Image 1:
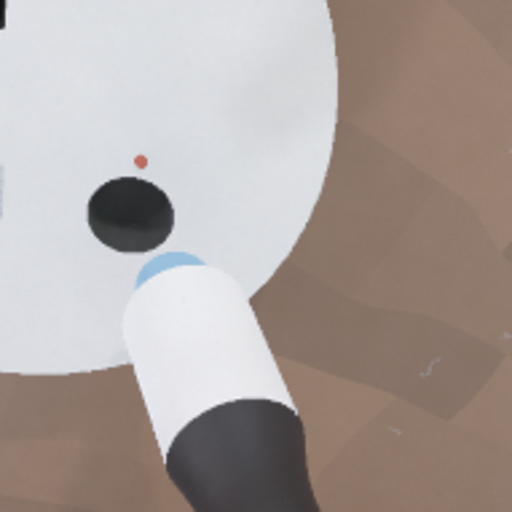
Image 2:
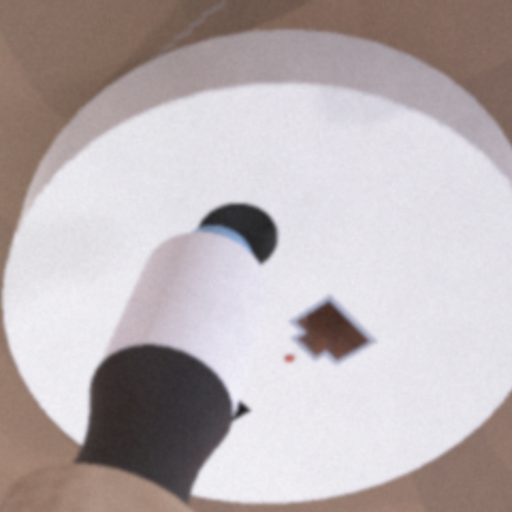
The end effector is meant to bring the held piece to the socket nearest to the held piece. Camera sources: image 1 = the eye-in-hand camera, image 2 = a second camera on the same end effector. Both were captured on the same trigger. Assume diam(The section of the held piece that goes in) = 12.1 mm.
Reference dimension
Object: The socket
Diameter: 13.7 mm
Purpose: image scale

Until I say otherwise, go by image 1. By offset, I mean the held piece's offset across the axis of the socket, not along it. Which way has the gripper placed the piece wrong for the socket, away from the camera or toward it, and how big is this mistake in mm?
Away from the camera, 2.8 mm.
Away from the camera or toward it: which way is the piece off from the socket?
away
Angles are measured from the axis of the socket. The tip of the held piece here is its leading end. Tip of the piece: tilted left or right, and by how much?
Left by 10°
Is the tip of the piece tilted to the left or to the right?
The tip is tilted to the left.
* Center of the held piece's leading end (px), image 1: (172,283)
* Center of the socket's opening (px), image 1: (131,216)
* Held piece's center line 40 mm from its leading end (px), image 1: (246,476)
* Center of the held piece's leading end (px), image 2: (214,260)
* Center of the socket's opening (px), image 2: (236,238)
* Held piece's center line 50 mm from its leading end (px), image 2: (131,481)
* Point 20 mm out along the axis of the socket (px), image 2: (230,317)
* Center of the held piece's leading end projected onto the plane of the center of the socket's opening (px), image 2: (219,210)
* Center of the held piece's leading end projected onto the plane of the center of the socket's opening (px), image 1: (166,231)
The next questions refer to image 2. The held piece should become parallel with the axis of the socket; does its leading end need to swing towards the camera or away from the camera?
Towards
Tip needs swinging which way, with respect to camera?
Toward the camera.
